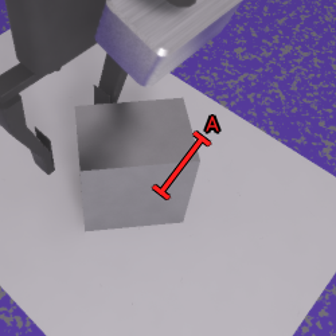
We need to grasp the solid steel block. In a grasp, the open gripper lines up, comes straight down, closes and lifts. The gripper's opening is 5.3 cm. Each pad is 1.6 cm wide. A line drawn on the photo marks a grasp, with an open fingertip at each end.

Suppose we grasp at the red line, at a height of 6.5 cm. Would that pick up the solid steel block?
No.
